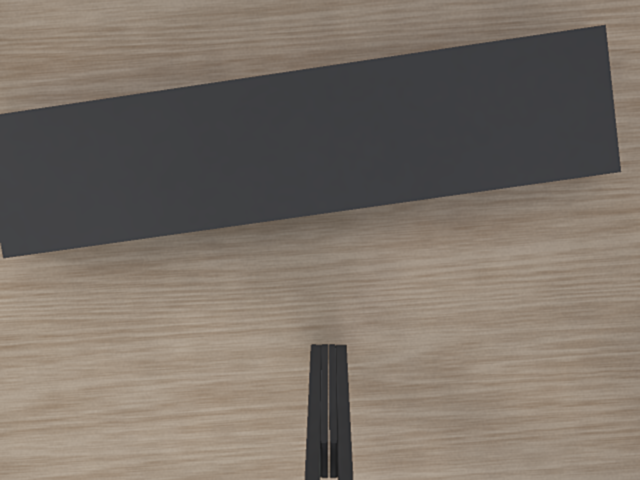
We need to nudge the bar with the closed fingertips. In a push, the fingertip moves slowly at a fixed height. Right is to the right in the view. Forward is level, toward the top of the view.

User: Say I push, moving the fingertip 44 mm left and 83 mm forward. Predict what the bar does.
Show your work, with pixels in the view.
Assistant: The push goes from [328, 361] to [179, 81].
In the view, it goes mostly up.
The center of mass is at [298, 147].
The push's line passes left of the center of mass.
Pushing up, left of the center of mass, turns it clockwise.
Answer: It slides, and turns clockwise by about 30° (seen from above).
